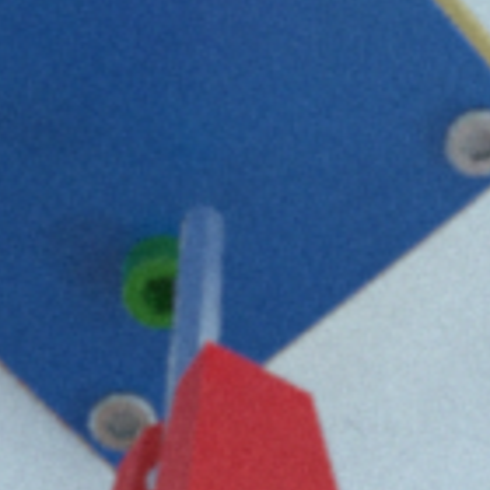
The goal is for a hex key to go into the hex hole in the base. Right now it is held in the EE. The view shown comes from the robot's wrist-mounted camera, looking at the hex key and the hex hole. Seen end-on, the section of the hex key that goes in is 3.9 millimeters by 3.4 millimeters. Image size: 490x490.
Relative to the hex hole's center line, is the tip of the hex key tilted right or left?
right
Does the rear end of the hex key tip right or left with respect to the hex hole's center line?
left
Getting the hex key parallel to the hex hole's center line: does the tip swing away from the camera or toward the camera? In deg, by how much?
away, 4°
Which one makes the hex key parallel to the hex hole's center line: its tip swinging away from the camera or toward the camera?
away
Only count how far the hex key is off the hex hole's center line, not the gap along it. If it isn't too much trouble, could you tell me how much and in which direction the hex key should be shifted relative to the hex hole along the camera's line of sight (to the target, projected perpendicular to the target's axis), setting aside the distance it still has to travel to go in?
9 mm away from the camera
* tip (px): (202, 222)
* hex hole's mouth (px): (162, 295)
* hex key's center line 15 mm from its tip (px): (197, 304)
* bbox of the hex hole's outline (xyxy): [140, 275, 185, 315]
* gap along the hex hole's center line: 4 mm
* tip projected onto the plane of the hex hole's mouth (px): (201, 205)
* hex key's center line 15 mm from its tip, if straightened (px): (208, 293)
